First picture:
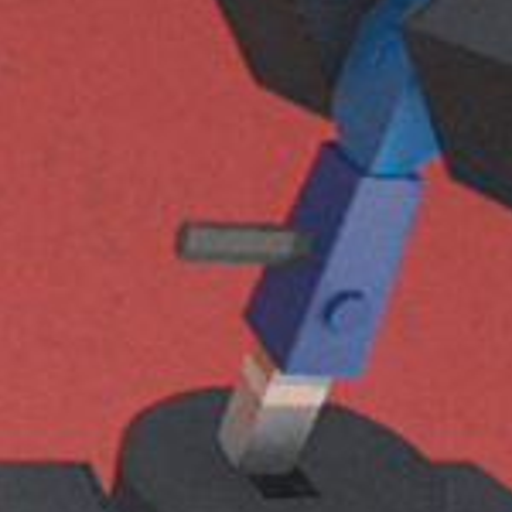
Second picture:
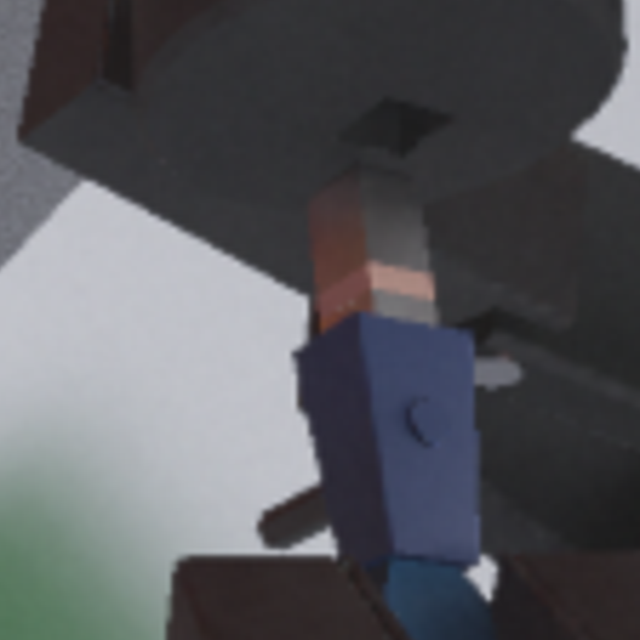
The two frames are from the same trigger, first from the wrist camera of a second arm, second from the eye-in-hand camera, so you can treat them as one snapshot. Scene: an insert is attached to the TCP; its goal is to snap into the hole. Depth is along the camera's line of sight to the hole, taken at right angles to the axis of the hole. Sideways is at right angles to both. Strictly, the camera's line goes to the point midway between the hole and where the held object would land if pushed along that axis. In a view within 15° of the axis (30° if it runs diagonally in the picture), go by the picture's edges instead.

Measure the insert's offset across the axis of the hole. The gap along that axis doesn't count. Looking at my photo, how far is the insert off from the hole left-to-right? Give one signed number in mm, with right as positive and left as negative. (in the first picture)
-2.8 mm

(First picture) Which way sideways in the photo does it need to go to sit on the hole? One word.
right

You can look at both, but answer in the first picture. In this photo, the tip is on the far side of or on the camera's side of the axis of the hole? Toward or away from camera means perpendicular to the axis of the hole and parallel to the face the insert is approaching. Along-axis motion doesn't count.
Camera's side

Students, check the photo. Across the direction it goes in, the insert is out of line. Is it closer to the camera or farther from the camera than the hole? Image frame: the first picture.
Closer

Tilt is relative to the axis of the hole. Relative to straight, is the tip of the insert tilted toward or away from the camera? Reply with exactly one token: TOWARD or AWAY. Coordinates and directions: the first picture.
AWAY
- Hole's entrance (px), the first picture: (281, 480)
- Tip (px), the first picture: (251, 460)
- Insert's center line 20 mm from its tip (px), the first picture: (333, 252)
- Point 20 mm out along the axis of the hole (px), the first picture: (346, 271)
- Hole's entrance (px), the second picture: (393, 128)
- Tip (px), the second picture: (360, 182)
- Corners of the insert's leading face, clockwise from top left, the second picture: (315, 192), (355, 161), (405, 172), (364, 202)
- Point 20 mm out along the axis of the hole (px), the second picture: (402, 411)
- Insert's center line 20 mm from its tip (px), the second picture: (396, 461)
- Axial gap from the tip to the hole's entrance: 2.3 mm
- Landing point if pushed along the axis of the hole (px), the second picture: (359, 152)
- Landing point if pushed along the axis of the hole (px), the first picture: (245, 481)

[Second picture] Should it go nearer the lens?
Yes

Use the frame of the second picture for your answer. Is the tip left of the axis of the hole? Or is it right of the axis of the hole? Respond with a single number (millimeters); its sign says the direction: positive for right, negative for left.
-2.1
